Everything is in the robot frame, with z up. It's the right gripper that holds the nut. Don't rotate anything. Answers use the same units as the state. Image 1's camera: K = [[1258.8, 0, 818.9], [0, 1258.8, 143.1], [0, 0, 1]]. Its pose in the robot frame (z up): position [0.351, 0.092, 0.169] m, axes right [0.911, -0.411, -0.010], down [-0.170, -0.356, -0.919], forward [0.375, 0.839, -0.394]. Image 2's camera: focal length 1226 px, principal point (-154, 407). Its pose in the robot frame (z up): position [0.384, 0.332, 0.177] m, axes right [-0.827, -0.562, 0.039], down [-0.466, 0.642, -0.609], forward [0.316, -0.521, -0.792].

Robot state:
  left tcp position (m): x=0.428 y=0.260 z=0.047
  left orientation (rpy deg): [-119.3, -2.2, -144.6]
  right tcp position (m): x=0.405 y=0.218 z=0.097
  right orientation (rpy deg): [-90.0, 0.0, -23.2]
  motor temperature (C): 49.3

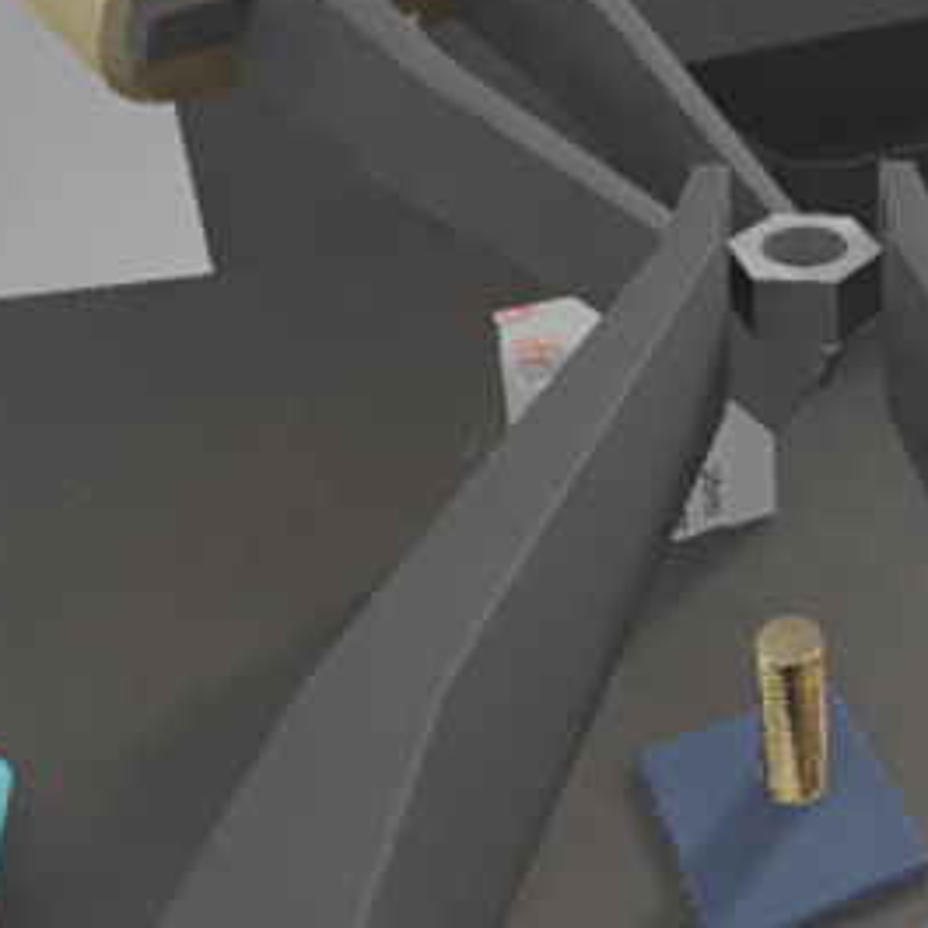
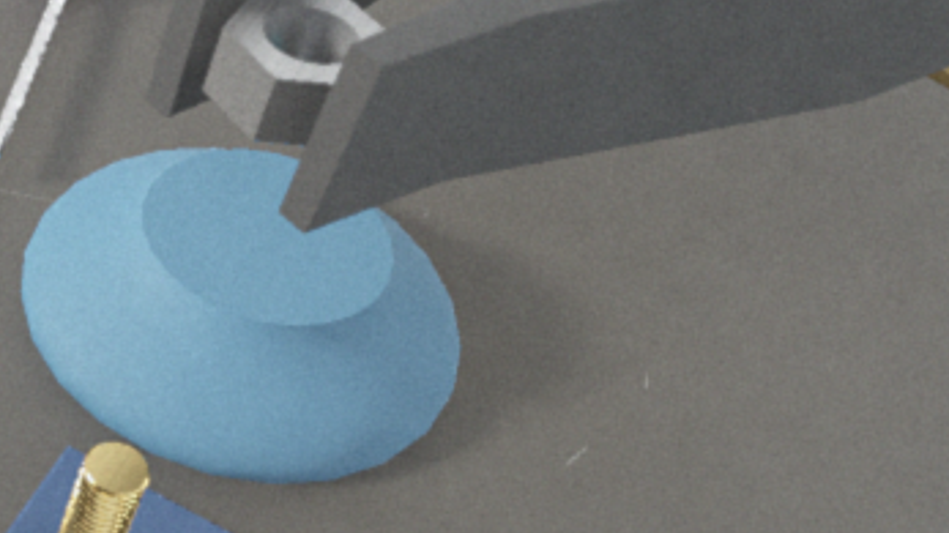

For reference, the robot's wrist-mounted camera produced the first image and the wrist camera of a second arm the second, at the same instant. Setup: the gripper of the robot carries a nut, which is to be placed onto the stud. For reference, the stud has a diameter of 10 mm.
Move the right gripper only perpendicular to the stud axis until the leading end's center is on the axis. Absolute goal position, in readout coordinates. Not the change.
x=0.406 y=0.228 z=0.097
